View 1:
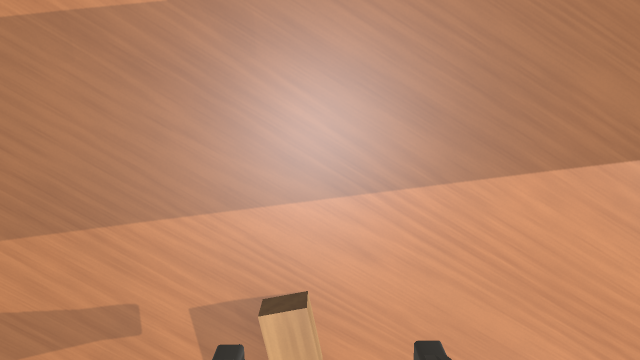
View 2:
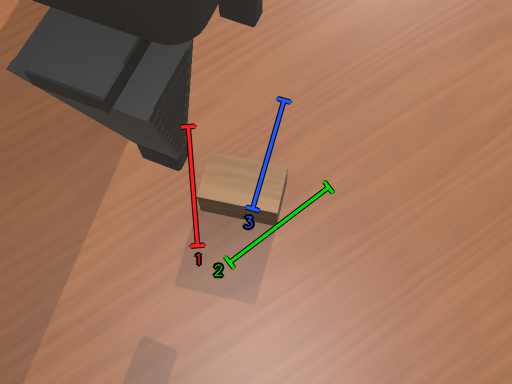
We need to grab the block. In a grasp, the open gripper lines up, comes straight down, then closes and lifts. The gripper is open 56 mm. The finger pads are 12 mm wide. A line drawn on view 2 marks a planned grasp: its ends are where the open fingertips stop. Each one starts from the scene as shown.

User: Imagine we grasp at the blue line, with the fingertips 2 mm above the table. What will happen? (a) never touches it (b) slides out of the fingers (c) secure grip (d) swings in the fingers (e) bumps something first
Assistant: e

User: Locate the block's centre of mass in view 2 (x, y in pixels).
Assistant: [243, 189]

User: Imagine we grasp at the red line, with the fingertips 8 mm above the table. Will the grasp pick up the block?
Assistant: No
